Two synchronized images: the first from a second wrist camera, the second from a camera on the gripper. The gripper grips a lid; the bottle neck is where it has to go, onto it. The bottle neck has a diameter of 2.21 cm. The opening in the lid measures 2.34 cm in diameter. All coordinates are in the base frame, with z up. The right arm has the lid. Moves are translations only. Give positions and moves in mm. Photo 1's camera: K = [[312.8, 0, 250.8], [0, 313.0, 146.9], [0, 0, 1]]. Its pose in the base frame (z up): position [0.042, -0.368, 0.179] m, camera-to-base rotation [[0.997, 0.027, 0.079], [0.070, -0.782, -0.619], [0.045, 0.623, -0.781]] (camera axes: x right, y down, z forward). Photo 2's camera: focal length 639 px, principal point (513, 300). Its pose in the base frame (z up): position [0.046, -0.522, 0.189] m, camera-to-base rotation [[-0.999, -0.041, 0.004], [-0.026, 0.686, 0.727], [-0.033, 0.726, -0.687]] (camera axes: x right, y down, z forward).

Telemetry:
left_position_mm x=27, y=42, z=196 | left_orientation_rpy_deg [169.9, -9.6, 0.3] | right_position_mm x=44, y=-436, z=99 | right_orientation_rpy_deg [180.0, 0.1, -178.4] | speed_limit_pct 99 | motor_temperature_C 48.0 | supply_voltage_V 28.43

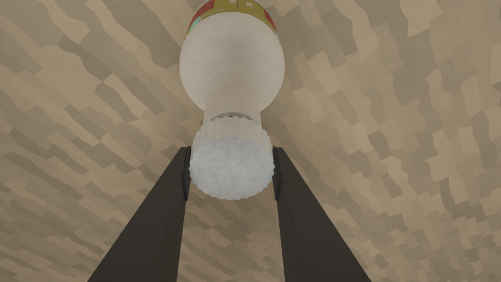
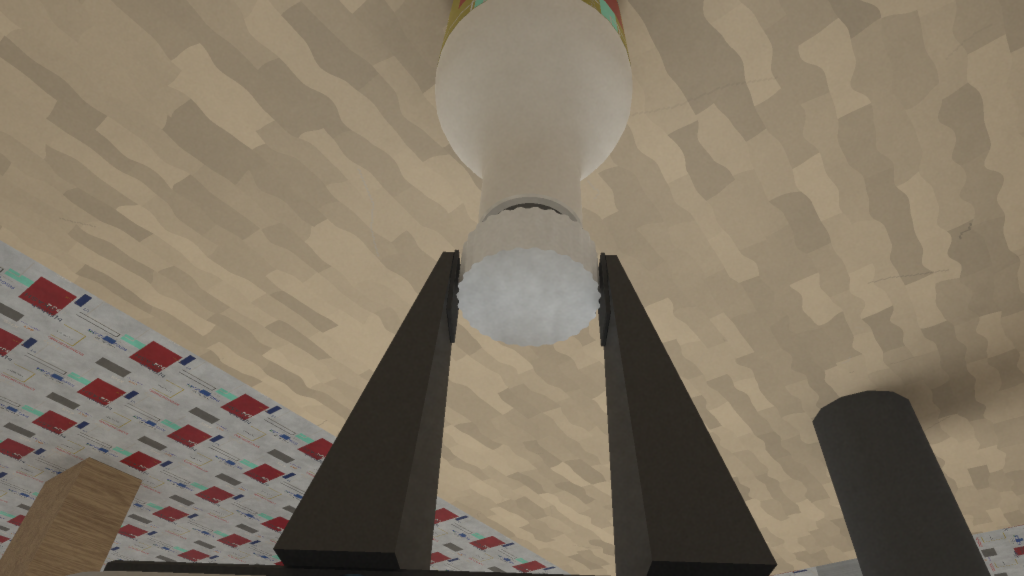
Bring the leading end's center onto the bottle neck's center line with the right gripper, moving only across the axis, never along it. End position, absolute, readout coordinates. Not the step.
x=44, y=-436, z=99
